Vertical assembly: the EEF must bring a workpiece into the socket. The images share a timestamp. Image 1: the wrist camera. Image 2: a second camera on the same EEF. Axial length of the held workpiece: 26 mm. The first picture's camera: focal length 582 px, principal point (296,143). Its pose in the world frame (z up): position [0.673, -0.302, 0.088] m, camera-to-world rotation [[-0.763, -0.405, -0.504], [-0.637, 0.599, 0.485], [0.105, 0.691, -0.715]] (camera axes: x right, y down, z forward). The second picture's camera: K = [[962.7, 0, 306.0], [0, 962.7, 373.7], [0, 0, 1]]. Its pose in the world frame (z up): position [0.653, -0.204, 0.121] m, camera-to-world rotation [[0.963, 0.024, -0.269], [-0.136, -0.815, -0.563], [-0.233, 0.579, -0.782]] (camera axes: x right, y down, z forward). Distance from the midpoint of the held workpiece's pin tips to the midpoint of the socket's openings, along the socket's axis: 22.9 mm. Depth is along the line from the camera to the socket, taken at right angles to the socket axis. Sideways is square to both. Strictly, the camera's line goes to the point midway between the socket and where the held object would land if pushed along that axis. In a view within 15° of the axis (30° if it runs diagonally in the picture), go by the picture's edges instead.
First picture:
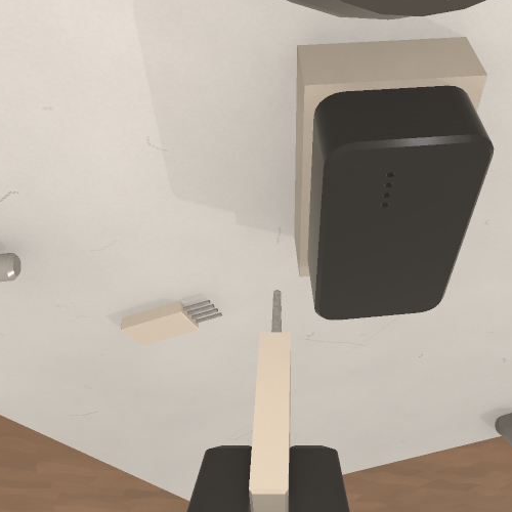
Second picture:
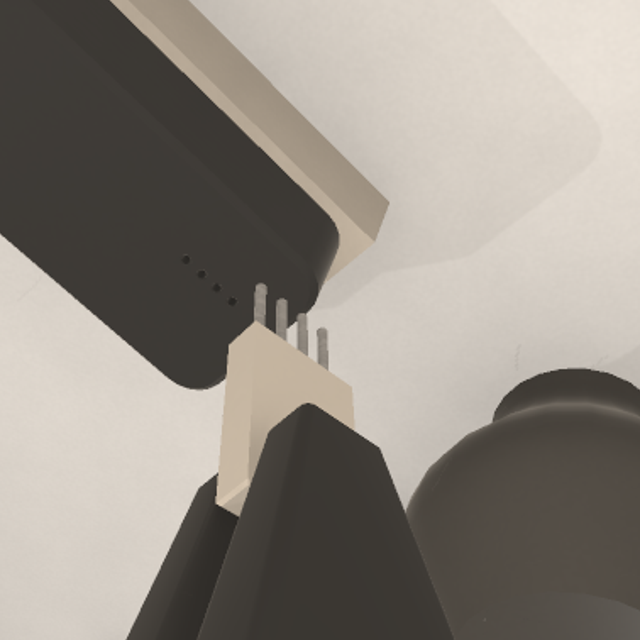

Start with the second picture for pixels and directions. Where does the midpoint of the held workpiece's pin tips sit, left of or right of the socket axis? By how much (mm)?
right, 9 mm
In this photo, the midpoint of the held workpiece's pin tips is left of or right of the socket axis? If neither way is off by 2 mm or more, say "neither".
right
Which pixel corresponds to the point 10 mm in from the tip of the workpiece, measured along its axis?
(291,381)
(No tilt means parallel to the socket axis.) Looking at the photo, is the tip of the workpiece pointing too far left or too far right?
It's pointing too far left.
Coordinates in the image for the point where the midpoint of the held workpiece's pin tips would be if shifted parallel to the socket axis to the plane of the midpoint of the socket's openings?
(342,202)
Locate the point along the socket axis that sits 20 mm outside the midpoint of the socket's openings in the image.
(150,376)
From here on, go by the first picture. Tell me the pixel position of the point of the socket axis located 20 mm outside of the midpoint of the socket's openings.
(417,295)
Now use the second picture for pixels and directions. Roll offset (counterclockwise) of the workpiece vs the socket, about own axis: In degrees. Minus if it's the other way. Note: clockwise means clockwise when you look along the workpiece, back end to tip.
0.0
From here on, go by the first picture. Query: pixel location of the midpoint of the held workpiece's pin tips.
(277,313)
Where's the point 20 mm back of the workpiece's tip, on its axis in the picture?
(272,460)
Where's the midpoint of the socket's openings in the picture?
(387,191)
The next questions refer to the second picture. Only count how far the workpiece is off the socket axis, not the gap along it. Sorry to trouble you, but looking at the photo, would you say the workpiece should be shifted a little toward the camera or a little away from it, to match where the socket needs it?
away
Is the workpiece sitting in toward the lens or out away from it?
in
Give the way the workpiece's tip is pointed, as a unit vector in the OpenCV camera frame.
[-0.01, -0.66, 0.75]
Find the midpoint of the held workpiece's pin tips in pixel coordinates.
(292,310)
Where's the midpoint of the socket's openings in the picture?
(208,281)
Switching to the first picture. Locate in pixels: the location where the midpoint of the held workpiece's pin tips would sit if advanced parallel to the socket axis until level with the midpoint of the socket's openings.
(266,185)
